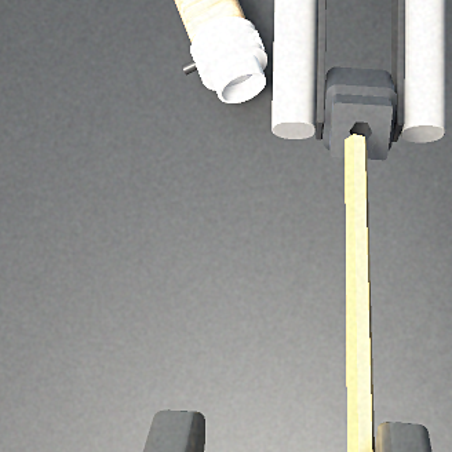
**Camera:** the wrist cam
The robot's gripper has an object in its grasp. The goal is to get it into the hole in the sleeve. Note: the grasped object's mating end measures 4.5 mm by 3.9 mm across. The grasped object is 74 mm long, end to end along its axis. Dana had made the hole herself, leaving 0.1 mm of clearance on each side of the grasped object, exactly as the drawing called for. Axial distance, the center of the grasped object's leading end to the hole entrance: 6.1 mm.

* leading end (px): [355, 141]
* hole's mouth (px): [360, 132]
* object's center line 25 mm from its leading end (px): [357, 244]
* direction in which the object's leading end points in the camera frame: [0.01, -0.86, 0.50]
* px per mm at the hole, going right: 4.9
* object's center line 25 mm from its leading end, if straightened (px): [360, 189]
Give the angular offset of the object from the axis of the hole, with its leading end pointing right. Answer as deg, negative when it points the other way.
4
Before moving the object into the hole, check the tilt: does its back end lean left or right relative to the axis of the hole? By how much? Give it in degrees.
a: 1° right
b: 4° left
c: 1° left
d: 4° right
b
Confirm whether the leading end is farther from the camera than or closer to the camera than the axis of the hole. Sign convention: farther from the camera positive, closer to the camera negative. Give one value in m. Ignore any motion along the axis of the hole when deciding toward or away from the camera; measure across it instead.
0.000
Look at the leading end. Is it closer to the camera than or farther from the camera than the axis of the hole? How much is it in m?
0.000 m
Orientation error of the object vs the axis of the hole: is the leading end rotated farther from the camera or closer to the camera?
closer
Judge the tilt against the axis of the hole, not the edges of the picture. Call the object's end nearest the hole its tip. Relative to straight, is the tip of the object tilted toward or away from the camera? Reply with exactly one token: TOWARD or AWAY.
TOWARD
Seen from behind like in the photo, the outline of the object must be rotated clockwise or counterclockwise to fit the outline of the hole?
counterclockwise
